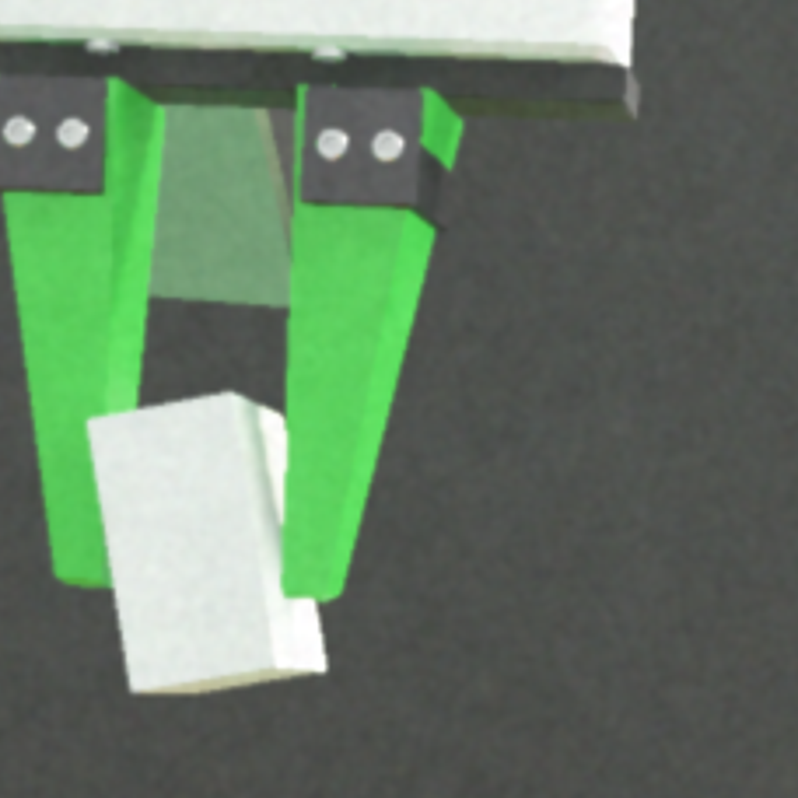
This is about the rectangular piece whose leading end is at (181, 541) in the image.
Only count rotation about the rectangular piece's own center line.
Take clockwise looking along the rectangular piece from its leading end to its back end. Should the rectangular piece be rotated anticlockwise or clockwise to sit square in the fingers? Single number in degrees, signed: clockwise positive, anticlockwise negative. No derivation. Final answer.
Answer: 14
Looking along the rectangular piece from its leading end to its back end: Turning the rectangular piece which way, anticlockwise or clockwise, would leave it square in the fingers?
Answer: clockwise
